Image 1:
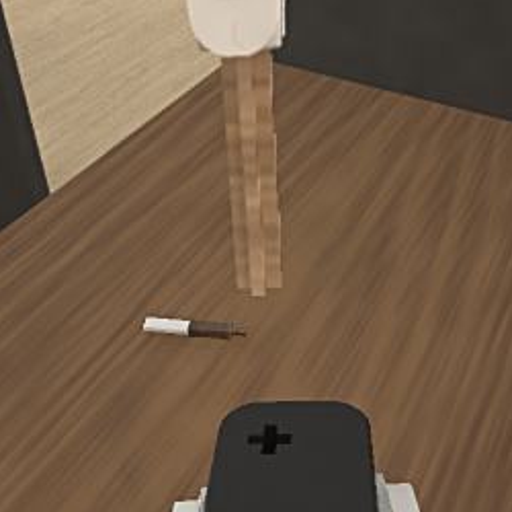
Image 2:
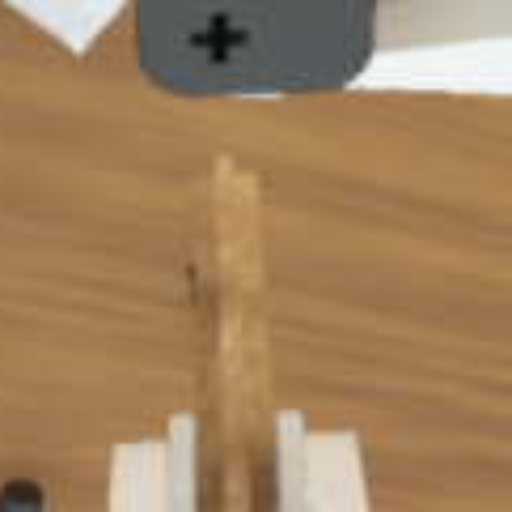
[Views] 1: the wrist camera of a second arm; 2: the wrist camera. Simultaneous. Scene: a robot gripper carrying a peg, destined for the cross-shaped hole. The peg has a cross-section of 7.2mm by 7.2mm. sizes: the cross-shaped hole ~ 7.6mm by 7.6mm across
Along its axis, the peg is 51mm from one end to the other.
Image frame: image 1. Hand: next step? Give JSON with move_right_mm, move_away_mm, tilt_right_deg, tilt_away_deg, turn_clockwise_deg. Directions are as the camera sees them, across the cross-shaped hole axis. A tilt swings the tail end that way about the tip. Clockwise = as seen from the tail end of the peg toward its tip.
{"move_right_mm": 0.0, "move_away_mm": 0.0, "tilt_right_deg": 0, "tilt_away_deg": 0, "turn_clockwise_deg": 0}

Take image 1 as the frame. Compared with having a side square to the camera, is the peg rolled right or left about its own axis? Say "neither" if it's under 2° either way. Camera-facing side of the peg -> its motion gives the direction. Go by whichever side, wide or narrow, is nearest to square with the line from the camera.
Left

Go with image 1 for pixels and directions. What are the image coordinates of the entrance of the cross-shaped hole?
(269, 439)

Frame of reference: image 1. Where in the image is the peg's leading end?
(260, 286)

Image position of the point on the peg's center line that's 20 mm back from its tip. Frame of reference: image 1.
(253, 169)

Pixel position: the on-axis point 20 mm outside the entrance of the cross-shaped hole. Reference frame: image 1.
(263, 338)

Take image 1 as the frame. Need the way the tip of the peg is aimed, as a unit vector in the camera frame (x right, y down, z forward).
[0.04, 0.95, 0.30]

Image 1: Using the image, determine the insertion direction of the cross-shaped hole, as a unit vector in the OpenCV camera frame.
[0.04, 0.95, 0.30]

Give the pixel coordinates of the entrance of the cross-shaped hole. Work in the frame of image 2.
(219, 38)

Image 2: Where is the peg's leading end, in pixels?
(224, 179)

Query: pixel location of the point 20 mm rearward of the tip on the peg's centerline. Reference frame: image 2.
(229, 304)

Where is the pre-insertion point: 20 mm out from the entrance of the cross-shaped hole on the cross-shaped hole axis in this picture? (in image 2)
(222, 129)

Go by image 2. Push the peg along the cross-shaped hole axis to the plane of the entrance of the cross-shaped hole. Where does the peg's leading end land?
(219, 38)

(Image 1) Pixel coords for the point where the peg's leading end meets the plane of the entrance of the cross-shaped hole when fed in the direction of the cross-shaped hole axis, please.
(269, 439)

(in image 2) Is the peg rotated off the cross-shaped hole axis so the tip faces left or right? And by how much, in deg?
0.0°
